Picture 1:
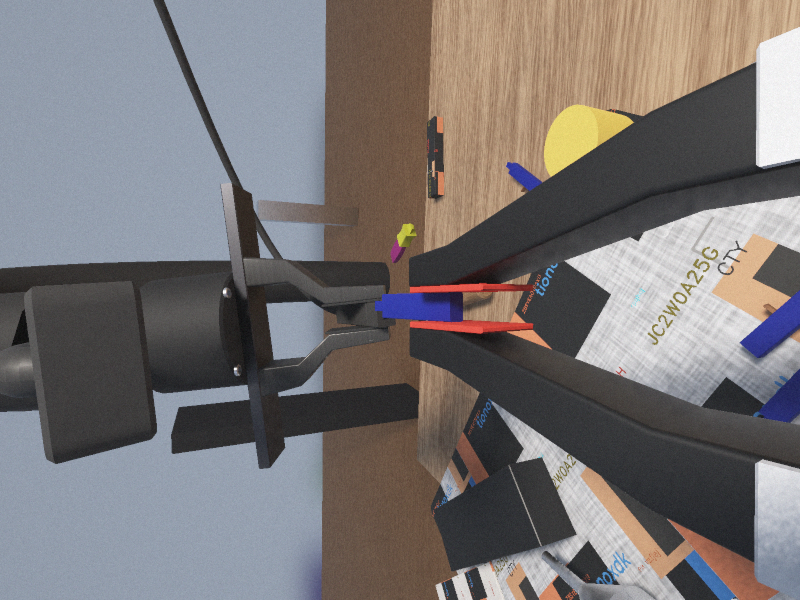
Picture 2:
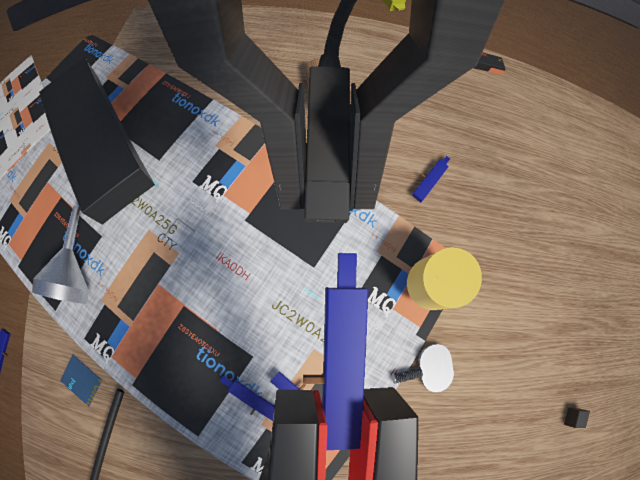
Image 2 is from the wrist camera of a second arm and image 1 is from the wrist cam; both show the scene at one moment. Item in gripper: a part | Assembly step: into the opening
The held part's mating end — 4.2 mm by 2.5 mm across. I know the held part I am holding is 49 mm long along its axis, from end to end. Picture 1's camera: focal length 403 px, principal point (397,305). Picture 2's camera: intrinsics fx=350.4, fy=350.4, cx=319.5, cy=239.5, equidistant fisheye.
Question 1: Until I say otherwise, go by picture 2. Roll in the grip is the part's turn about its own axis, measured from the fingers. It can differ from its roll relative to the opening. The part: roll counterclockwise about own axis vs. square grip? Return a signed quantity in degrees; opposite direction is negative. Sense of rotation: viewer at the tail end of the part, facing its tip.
0

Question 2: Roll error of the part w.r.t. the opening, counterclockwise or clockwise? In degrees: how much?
Clockwise, 4°

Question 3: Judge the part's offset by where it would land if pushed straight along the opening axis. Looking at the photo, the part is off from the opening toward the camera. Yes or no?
Yes

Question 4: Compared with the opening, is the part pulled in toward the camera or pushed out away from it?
Pulled in
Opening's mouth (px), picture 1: (386,314)
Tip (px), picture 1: (377,305)
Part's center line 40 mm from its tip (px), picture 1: (437,306)
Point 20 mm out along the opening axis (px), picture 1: (412,315)
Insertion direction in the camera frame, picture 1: [-0.55, -0.01, 0.83]
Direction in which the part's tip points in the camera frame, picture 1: [-0.55, -0.01, 0.83]
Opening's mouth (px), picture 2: (326,220)
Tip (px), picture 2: (347,252)
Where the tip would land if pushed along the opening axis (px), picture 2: (347,217)
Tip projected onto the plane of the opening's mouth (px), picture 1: (367,305)
